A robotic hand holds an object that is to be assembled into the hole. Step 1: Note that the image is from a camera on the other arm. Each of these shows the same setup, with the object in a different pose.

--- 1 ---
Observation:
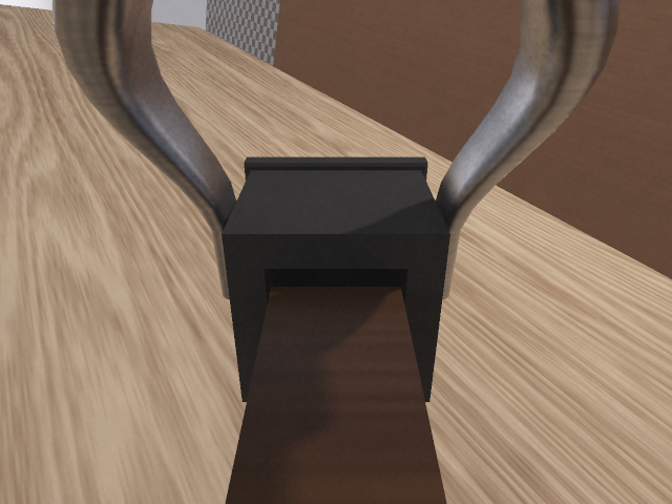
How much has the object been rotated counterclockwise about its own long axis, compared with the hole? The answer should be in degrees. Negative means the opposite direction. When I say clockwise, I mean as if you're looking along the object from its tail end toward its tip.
0
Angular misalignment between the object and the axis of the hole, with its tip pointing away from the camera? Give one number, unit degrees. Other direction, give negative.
0
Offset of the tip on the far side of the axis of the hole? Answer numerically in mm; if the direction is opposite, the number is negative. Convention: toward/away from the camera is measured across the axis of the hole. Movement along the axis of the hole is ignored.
0.0
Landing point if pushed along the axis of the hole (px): (336, 326)
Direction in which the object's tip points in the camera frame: [0.00, -0.48, 0.88]
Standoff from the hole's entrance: 3.3 mm

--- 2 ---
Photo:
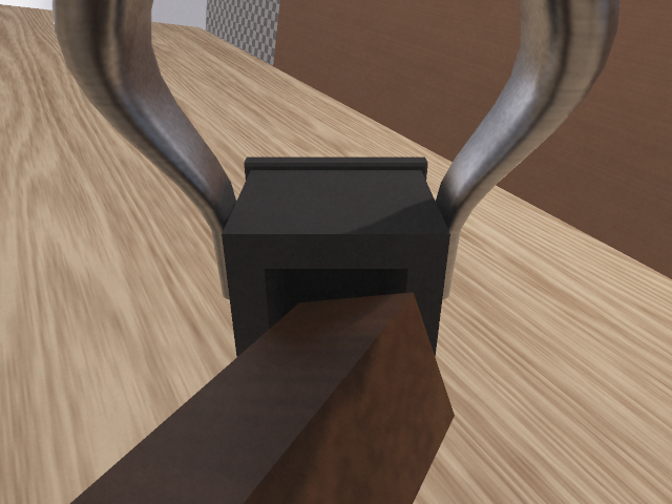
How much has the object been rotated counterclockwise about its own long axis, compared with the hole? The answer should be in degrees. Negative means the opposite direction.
23
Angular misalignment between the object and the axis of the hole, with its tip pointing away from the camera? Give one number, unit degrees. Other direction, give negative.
3
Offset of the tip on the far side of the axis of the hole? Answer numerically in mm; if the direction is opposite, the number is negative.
-1.8
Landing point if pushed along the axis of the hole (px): (369, 317)
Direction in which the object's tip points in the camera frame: [0.50, -0.41, 0.77]
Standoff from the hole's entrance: 10.9 mm

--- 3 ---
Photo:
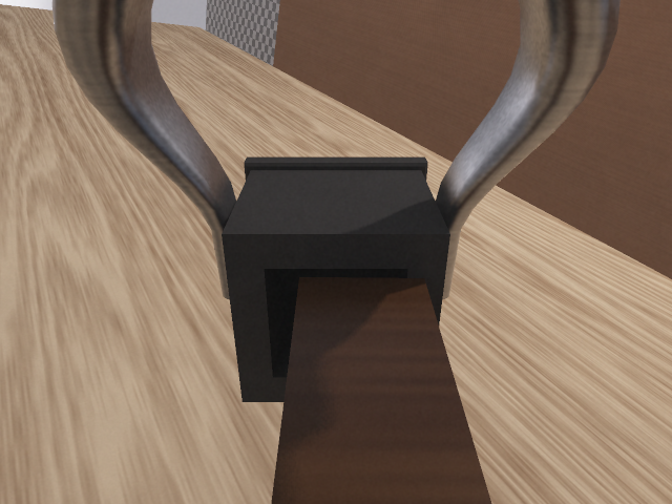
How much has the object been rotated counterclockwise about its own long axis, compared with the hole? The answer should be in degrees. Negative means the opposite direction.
-1
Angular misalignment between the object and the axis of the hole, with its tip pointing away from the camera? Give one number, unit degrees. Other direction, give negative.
0
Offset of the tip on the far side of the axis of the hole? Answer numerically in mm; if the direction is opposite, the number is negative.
0.4
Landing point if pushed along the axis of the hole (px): (359, 327)
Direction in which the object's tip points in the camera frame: [0.00, -0.48, 0.88]
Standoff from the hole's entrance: 0.1 mm
